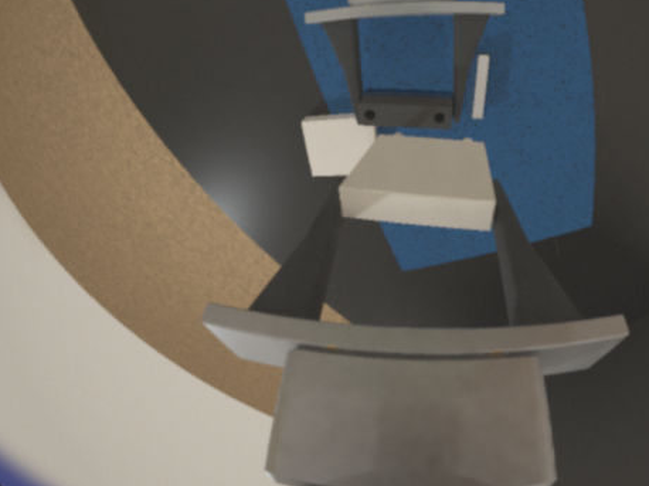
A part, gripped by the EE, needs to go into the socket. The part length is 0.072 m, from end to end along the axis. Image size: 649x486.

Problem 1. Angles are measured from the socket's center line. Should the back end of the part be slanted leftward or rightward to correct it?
It should be slanted rightward.
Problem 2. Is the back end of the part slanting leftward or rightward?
It slants leftward.
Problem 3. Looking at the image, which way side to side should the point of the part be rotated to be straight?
Left
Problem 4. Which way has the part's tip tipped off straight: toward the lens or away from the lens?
Away from the lens, by 6°.
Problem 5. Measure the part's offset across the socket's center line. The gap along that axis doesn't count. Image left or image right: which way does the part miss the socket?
Image right
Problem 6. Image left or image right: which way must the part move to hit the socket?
Image left
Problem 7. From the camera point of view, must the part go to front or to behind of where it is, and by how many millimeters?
To front, 9.7 mm
